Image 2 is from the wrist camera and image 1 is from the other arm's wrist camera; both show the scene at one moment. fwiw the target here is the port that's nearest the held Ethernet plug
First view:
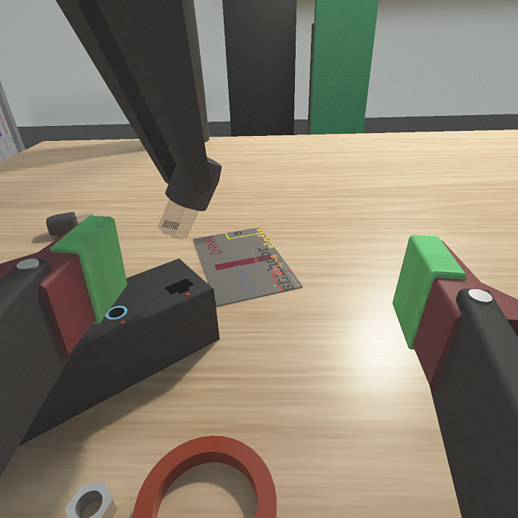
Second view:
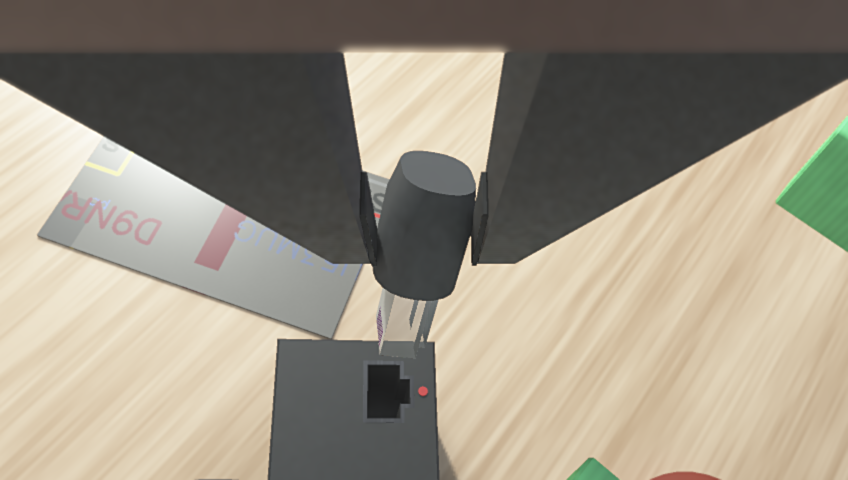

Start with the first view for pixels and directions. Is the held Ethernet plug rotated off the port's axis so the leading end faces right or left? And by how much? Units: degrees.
Left, 30°
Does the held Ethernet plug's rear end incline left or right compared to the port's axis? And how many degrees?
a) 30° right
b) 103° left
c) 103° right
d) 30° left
a
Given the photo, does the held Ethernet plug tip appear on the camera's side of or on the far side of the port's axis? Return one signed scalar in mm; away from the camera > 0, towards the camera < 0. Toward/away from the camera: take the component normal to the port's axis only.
0.4
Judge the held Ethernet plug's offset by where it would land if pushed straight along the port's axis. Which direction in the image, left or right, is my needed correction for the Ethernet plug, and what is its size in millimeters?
Left, 1.1 mm
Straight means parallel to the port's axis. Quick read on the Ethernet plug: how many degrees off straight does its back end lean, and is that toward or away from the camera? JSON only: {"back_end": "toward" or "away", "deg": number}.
{"back_end": "away", "deg": 3}
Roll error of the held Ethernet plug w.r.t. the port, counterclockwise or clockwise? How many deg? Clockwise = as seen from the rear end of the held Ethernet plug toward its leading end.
0°
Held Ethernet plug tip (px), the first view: (172, 233)
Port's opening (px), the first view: (179, 286)
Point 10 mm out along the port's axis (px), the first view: (176, 268)
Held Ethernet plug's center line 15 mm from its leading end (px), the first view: (185, 202)
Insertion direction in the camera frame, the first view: [0.03, 0.85, 0.53]
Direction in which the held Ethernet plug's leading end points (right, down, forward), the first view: [-0.44, 0.84, 0.30]
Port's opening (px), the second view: (383, 391)
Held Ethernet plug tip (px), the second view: (394, 337)
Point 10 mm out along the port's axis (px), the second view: (387, 375)
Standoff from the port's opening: 28.1 mm
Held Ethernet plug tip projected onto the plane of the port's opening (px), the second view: (383, 386)
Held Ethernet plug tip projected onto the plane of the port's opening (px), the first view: (181, 285)
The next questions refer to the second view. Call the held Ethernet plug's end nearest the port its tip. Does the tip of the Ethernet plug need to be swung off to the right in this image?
Yes.
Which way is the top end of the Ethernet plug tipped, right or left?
It's tipped right.
